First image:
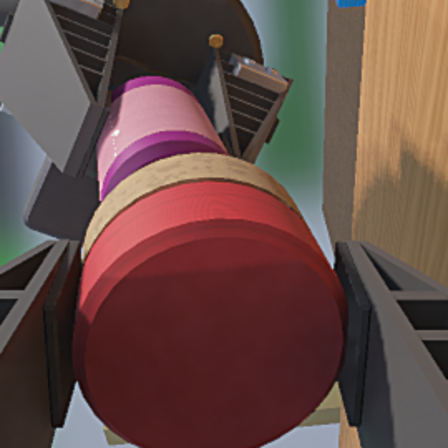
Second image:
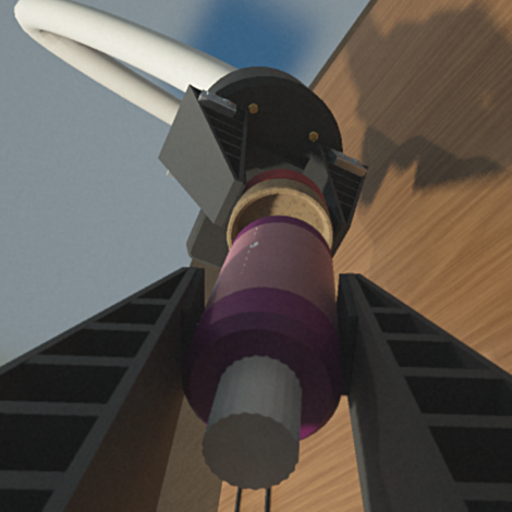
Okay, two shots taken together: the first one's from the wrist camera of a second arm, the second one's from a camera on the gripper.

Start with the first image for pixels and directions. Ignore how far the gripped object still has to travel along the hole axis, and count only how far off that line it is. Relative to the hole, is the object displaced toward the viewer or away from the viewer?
Away from the viewer
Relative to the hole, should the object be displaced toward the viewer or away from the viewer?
Toward the viewer
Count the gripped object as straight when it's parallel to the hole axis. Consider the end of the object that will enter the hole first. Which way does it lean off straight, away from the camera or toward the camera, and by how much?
Away from the camera, 2.0°
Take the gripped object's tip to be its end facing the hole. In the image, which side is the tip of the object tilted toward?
Right
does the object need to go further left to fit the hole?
no
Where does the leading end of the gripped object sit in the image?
(176, 212)
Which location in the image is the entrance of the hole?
(197, 257)
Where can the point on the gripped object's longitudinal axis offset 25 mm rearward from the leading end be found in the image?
(161, 162)
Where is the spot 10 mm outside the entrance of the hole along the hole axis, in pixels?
(191, 228)
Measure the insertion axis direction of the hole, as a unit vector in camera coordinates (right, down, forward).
[0.14, 0.29, -0.95]
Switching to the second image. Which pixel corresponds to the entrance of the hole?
(280, 237)
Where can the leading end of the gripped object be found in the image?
(281, 260)
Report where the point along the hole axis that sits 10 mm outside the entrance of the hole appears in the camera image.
(280, 251)
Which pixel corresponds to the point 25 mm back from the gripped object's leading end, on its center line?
(273, 311)
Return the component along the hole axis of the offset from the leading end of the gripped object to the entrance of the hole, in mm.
24.2
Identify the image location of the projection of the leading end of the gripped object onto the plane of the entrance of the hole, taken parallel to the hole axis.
(281, 227)
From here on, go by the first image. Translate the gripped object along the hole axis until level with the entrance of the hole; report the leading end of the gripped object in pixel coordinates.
(188, 278)
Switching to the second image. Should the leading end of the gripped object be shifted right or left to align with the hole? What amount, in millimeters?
0.3 mm left
